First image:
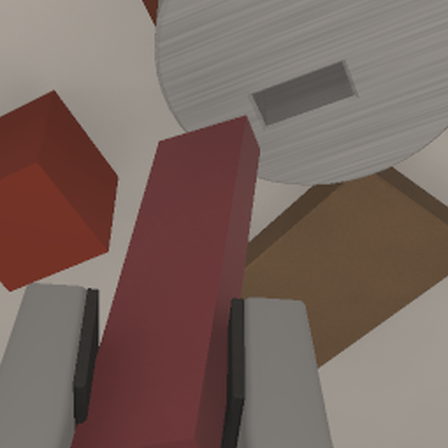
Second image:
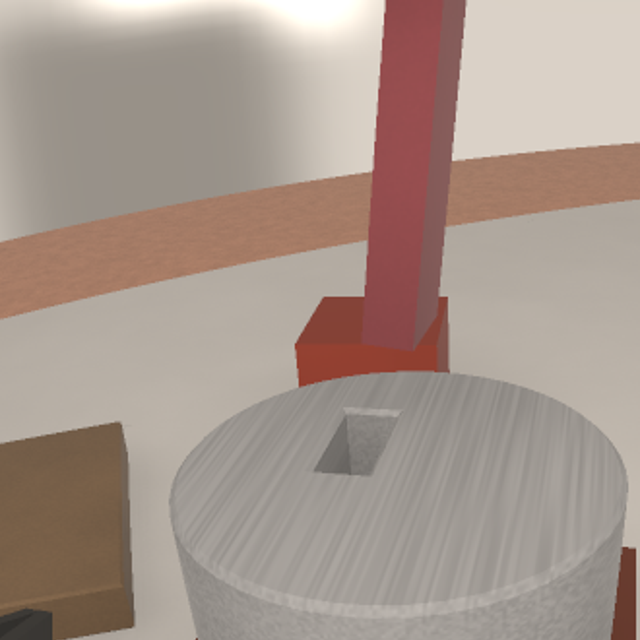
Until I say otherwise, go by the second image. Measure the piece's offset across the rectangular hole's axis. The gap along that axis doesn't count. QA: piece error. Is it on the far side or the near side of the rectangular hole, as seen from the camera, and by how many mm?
Far side, 17.0 mm

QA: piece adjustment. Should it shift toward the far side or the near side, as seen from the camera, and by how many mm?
Near side, 17.0 mm

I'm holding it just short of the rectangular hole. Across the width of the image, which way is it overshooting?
To the right.

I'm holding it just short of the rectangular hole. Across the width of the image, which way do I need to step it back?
To the left.

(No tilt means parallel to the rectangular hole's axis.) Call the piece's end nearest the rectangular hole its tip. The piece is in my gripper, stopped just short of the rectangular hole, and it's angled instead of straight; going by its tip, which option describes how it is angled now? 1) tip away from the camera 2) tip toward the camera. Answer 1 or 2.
2

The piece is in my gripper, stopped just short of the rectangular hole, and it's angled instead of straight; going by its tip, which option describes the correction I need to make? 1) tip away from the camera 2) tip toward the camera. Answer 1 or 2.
1

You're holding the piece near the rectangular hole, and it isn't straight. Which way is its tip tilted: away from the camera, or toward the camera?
toward

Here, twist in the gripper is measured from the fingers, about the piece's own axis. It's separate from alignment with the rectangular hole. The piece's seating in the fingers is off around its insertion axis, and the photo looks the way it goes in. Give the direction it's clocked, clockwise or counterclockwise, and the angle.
counterclockwise, 25.8°

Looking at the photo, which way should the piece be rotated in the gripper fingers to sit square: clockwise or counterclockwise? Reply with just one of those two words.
clockwise

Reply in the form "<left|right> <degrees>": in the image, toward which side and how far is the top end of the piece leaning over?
right 6.7

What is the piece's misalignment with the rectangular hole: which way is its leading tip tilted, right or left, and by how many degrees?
Left, 6.7 degrees
